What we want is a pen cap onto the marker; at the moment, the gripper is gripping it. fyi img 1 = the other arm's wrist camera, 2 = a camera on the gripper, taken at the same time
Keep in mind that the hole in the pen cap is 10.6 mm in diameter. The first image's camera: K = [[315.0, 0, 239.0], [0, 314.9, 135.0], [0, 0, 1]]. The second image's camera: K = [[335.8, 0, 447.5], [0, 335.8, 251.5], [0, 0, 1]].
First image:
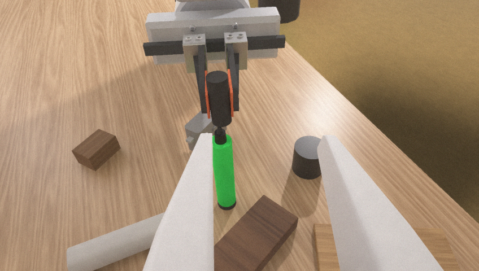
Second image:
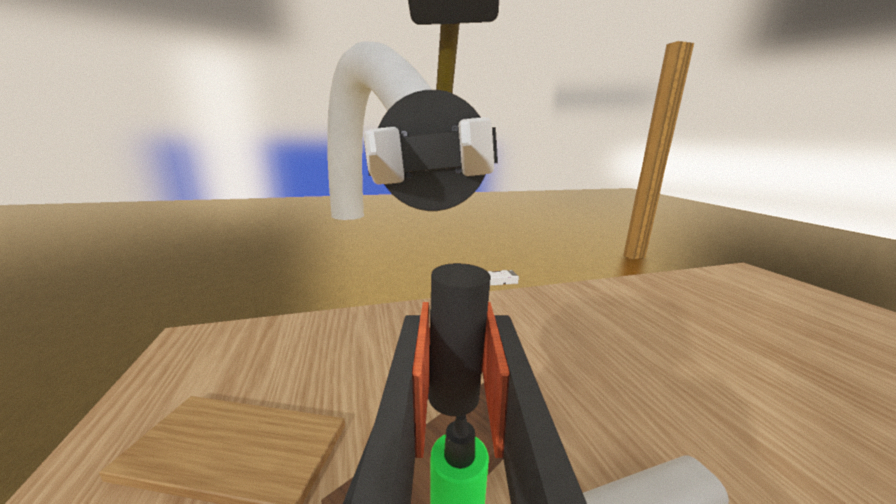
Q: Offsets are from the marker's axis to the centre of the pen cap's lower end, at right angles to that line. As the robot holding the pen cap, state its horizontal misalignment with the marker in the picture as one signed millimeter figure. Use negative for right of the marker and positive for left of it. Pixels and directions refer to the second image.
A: +2.3 mm
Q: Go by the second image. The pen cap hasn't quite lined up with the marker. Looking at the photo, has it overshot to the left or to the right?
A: It has overshot to the left.
